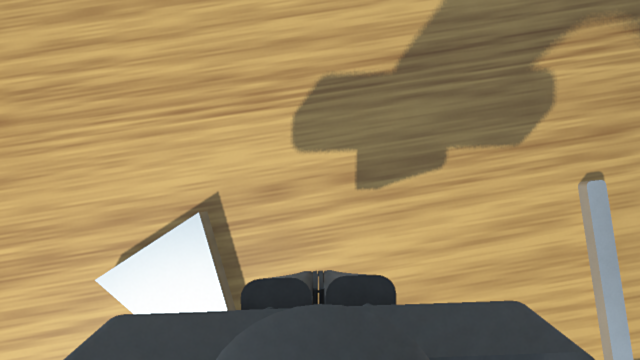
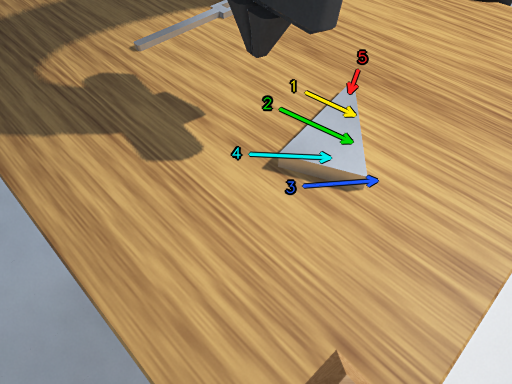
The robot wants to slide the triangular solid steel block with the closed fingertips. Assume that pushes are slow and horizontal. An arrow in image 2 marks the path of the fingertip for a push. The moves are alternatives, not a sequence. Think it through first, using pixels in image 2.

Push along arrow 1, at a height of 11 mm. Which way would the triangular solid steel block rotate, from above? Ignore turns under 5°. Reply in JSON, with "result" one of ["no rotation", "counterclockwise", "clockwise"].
Center of mass: [332, 138]
Path: [306, 92] to [354, 114]
Looking along the push, its line passes 39 mm left of the center of mass.
Pushing on the left turns it clockwise.
Answer: {"result": "clockwise"}

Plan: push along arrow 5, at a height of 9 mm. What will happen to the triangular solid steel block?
Center of mass: [332, 138]
Path: [358, 70] to [349, 92]
The line of the push goes through the center of mass.
That leaves almost no lever to turn it.
Answer: It slides along with almost no turn.
